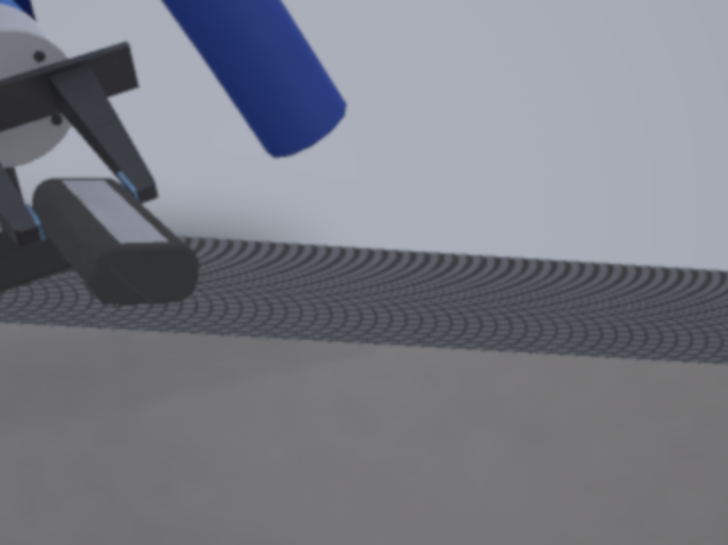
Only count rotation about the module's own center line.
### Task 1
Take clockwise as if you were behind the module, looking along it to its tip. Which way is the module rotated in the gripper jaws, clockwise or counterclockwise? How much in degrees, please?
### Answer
Counterclockwise, 19.3°
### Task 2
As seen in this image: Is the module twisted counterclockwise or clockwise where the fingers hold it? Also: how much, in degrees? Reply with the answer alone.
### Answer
Clockwise, 19.3°
